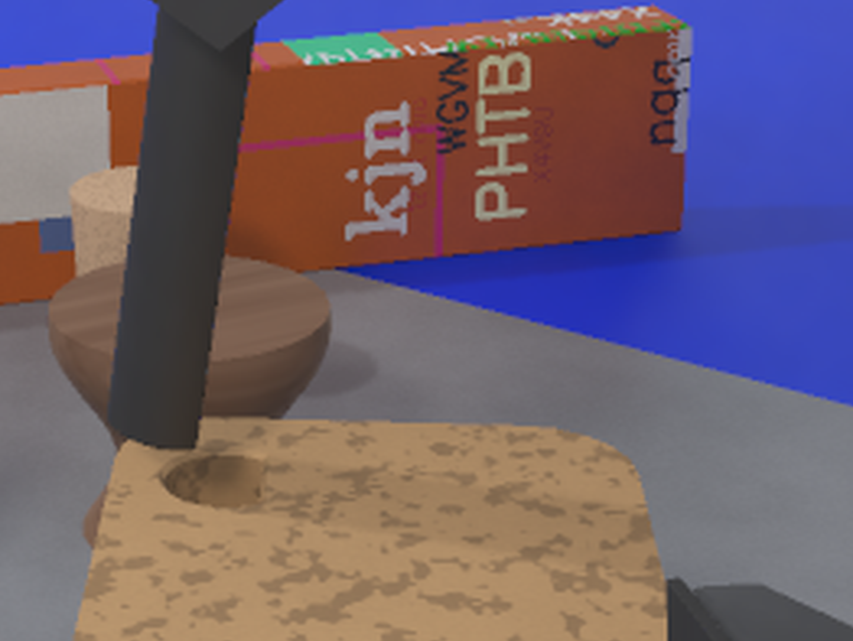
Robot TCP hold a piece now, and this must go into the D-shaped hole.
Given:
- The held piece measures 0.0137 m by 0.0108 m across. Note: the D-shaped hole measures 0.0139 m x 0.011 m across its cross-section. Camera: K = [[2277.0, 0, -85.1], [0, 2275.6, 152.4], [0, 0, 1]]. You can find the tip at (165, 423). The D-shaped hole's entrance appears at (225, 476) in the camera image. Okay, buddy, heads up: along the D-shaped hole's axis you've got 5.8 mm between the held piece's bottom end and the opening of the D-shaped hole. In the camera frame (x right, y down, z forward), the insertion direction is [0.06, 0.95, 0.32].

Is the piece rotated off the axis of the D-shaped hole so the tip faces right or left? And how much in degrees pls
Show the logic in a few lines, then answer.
Tip at (165, 423)
30 mm back along its center line: (198, 180)
If it were straight, that would be at (159, 177)
The difference has a component of 39.1 px right
At about 9.1 px/mm, that's 39.1 / 9.1 = 4.3 mm
Its top leans asin(4.3 / 30) = 8° that way, so its tip points left
Answer: left, 8°
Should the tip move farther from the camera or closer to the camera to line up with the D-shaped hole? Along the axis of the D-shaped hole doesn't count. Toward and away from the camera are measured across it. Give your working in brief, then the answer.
Tip at (165, 423), D-shaped hole at (225, 476)
Gap along the axis ≈ 5.8 mm
Pushed straight in, it lands at (166, 469)
Its miss has a component of 7.6 px farther from the camera
Scale that way ≈ 3.92 px/mm
Offset = 7.6 / 3.92 = 1.9 mm
Answer: closer
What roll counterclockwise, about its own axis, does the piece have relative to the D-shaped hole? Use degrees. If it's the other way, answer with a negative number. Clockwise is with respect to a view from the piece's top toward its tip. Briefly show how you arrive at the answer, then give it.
Across its tip, its midline runs from (119, 416) to (212, 431)
Matched to the D-shaped hole, that would run from (119, 416) to (212, 431)
So it's rolled about 0°
Answer: 0
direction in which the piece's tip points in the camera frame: [-0.08, 0.94, 0.34]
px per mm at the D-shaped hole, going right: 8.8
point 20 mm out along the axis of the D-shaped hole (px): (222, 315)
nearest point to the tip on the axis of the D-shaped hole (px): (224, 430)
